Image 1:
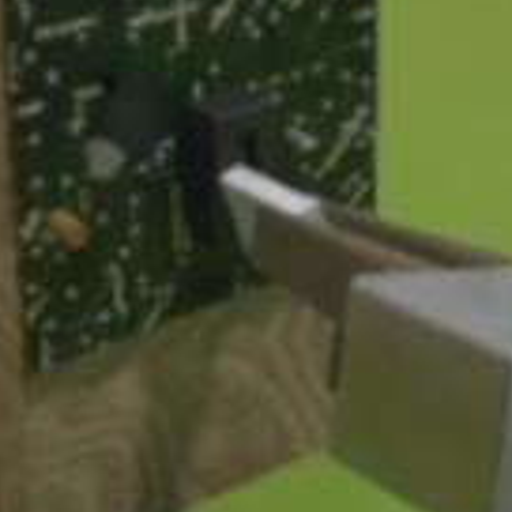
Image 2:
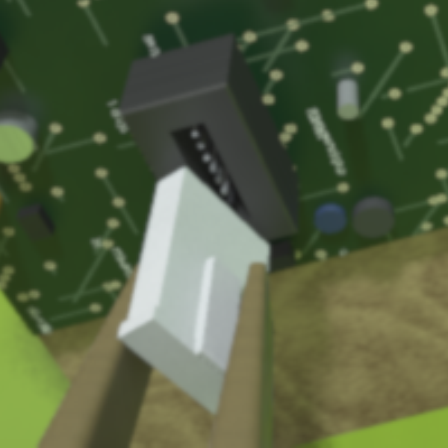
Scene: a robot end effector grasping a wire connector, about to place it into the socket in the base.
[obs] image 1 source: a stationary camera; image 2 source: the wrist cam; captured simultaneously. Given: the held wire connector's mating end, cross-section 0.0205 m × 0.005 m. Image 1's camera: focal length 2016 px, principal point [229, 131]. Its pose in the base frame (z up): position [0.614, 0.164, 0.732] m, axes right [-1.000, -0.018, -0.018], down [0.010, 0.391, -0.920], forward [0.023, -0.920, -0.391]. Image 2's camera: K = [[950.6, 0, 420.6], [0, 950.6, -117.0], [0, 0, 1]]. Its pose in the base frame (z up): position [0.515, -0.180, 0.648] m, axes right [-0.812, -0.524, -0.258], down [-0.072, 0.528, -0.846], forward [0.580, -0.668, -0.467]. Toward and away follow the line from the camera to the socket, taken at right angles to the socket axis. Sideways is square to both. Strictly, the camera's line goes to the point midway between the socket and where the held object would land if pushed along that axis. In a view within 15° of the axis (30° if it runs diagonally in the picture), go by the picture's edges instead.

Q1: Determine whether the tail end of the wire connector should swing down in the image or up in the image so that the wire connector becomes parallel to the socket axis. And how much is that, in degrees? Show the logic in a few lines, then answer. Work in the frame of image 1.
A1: Leading end at [241, 209]
10 mm back along its center line: [269, 223]
If it were straight, that would be at [269, 224]
The difference has a component of 1.1 px up in the image
At about 4.67 px/mm, that's 1.1 / 4.67 = 0.2 mm
Its tail end leans asin(0.2 / 10) = 1° that way, so its leading end points down in the image
Answer: 1 deg down
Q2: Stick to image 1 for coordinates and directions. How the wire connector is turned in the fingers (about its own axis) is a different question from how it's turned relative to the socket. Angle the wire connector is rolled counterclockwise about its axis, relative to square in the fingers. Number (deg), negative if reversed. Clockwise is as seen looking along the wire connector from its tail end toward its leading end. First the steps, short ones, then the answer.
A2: Across its leading end, its midline runs from [232, 215] to [250, 202]
Square in the fingers, that would run from [232, 209] to [250, 208]
So it's rolled about 32° counterclockwise
Answer: +32
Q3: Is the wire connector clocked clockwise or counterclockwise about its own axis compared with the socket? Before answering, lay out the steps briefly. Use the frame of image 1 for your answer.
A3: Across its leading end, its midline runs from [232, 215] to [250, 202]
Matched to the socket, that would run from [232, 212] to [250, 206]
So it's rolled about 18° counterclockwise
Answer: counterclockwise
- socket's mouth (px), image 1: [247, 177]
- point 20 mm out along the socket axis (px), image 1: [305, 207]
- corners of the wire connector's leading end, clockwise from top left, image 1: [219, 178], [237, 165], [262, 239], [245, 251]
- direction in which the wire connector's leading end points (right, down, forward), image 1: [-0.61, -0.28, 0.75]
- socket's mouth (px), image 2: [212, 177]
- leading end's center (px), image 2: [215, 213]
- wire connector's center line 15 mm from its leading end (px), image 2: [203, 293]
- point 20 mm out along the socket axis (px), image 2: [196, 287]
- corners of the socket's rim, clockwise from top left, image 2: [169, 131], [203, 122], [252, 219], [219, 228]
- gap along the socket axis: 0.4 mm
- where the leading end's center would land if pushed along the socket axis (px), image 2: [215, 212]
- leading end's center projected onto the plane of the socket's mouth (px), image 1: [240, 208]
